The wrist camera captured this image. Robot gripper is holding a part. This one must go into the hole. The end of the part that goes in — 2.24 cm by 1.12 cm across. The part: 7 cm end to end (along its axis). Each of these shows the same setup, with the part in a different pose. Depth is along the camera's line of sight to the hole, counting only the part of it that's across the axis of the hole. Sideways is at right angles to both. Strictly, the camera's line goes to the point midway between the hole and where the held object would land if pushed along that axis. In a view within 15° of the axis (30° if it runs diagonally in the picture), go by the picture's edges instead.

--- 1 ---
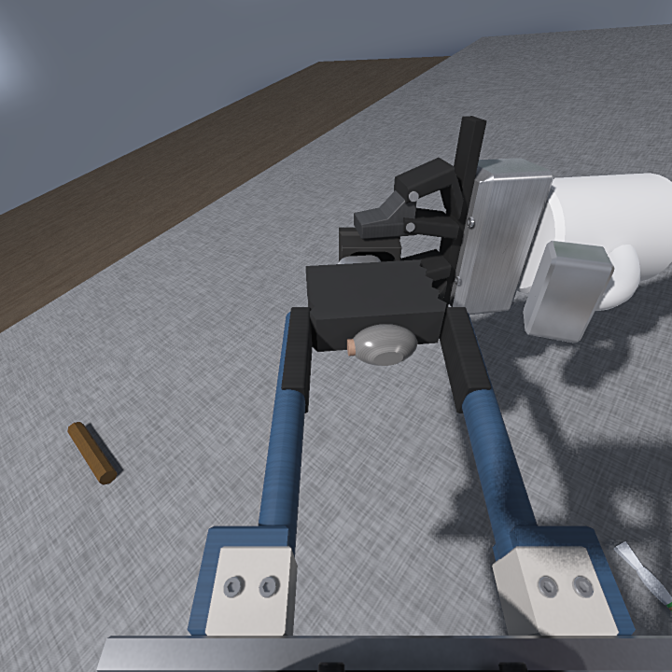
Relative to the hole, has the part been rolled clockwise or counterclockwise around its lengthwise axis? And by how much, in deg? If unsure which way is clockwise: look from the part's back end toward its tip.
0 deg

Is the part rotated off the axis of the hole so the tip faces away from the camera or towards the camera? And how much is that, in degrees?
3 deg towards

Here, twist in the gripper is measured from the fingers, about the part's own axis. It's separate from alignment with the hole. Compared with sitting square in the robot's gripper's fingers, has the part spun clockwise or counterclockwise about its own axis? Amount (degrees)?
0 deg

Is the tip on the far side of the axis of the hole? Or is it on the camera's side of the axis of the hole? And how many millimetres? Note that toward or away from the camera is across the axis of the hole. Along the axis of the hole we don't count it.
1.1 mm to the camera's side
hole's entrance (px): [370, 264]
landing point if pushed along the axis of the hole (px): [358, 264]

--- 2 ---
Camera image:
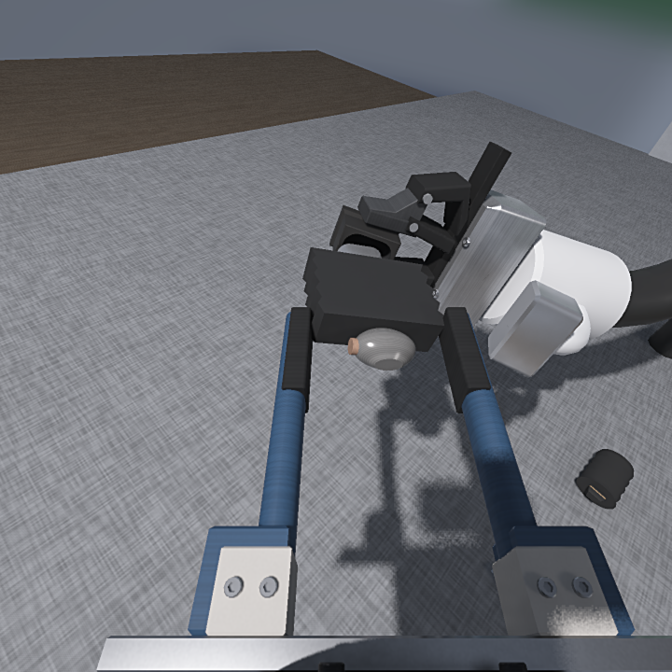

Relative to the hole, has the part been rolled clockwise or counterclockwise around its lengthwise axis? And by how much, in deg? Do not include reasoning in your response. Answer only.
5 deg counterclockwise

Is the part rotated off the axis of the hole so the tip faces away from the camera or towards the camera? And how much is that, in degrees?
11 deg towards

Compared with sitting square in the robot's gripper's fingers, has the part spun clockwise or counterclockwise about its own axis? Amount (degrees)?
15 deg clockwise
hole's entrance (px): [366, 251]
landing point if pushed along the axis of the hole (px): [358, 251]

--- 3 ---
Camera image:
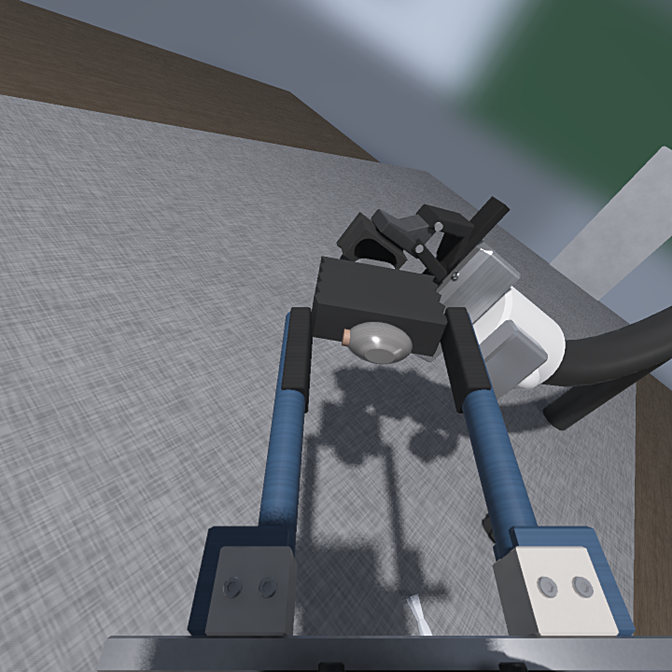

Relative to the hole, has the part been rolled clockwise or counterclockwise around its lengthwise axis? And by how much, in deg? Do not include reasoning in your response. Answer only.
27 deg counterclockwise

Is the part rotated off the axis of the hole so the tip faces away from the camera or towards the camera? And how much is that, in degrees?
1 deg towards

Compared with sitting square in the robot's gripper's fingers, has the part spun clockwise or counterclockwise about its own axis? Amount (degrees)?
10 deg clockwise

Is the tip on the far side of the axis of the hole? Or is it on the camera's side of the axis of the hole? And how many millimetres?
1.4 mm to the far side
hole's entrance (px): [375, 257]
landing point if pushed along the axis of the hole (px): [370, 262]

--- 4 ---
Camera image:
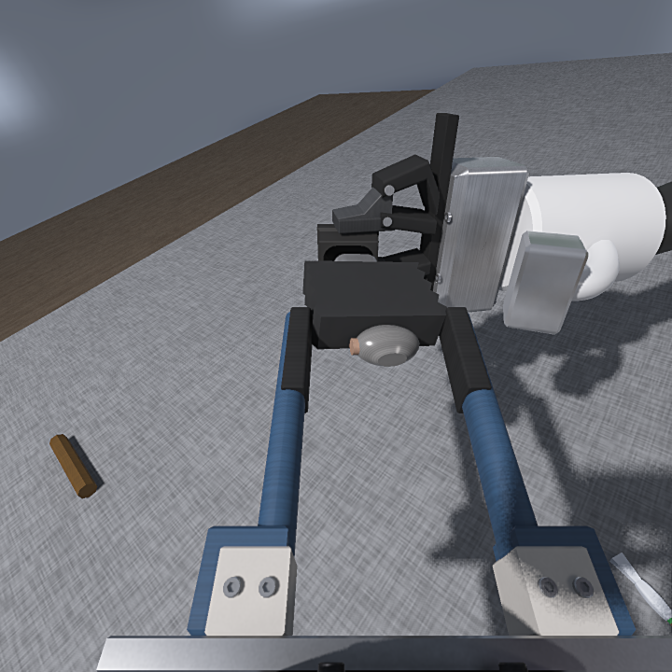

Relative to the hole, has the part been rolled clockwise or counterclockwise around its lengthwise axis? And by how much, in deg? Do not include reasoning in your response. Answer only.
6 deg clockwise

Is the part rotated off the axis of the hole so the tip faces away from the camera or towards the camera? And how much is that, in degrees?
8 deg towards

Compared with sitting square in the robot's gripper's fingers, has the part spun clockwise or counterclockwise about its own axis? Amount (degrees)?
6 deg clockwise

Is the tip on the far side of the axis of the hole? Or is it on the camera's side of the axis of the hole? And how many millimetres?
1.7 mm to the far side
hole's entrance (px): [348, 259]
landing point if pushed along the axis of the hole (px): [354, 261]

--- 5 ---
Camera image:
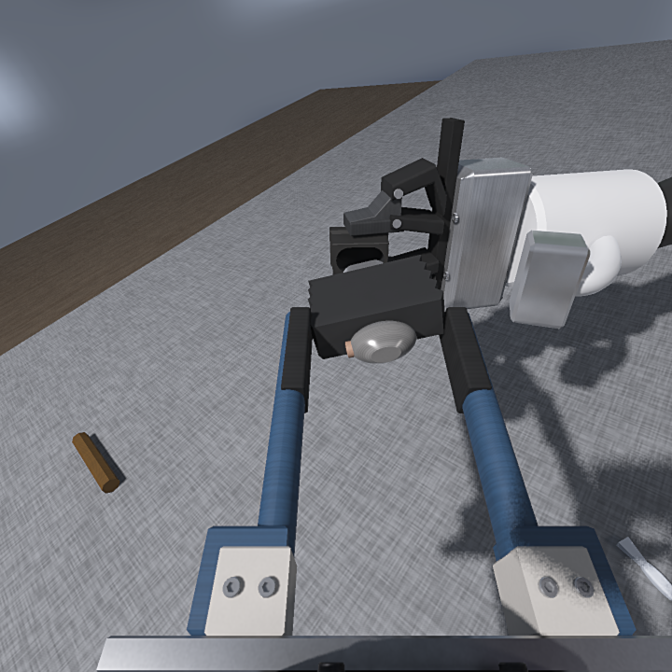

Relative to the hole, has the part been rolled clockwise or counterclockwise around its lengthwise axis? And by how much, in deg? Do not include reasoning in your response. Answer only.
11 deg counterclockwise

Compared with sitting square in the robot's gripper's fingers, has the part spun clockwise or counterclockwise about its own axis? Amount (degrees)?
13 deg counterclockwise

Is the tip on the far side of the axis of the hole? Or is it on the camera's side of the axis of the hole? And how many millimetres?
2.6 mm to the far side
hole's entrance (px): [360, 260]
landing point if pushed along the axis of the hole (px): [363, 264]

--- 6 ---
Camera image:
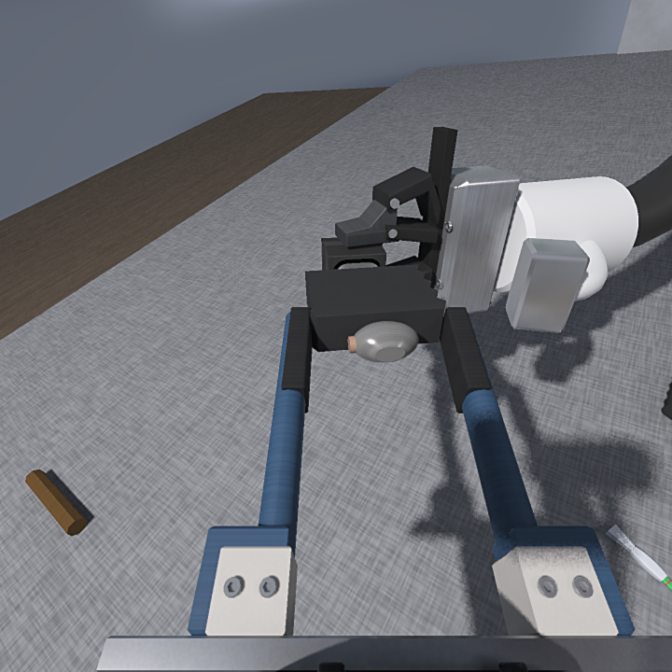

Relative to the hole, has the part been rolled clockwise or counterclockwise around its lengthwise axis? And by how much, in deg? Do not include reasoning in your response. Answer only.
0 deg

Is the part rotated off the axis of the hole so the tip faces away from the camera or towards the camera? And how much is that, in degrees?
0 deg

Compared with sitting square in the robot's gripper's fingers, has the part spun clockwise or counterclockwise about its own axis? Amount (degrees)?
0 deg

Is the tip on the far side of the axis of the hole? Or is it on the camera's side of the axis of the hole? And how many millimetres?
0.2 mm to the far side
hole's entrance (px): [357, 272]
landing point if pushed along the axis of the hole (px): [357, 272]

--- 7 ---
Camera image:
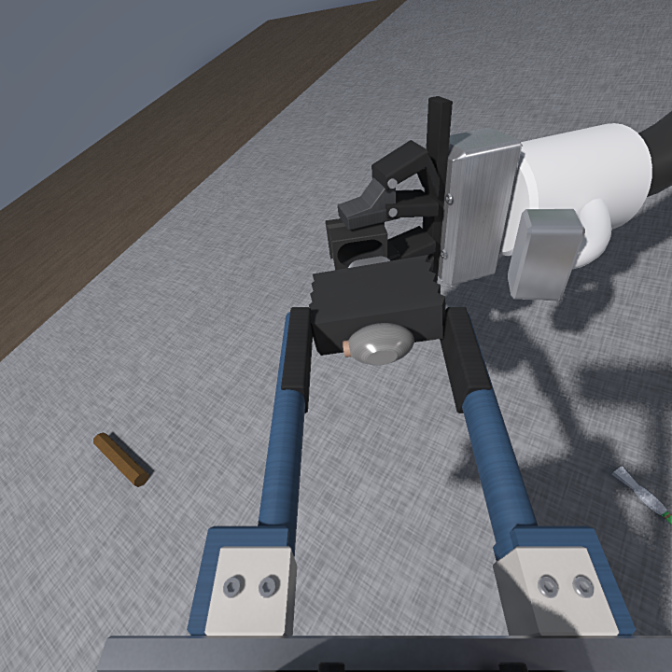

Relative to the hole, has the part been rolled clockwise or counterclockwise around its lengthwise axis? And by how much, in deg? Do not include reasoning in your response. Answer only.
4 deg counterclockwise

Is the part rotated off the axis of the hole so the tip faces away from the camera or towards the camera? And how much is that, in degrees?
6 deg away

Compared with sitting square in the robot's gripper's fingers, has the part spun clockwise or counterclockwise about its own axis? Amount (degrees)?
10 deg counterclockwise
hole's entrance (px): [360, 253]
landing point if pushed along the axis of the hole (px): [365, 252]

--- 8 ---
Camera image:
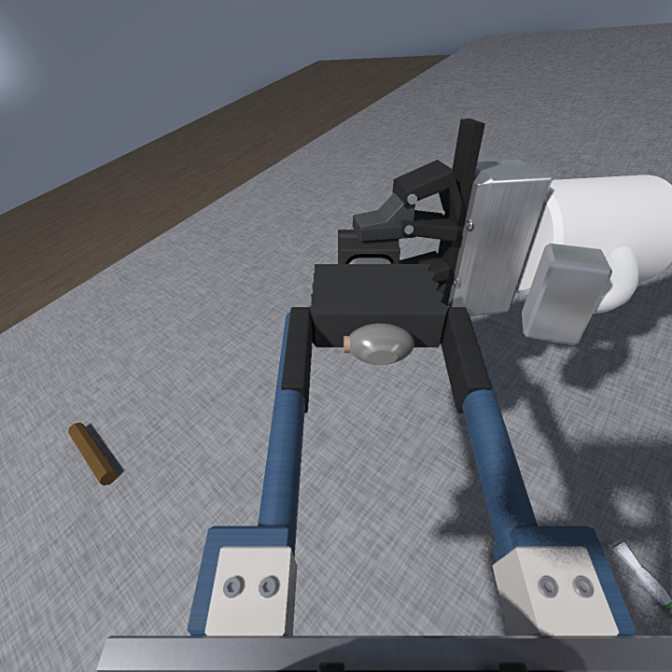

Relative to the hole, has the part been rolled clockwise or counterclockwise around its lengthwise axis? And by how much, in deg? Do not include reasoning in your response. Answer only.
0 deg

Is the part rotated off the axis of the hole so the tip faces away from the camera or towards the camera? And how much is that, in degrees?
0 deg

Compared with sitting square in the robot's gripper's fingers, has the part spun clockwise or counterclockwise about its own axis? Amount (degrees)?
0 deg

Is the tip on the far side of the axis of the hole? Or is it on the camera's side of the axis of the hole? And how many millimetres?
0.0 mm
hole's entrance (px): [369, 266]
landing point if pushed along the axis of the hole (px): [369, 266]
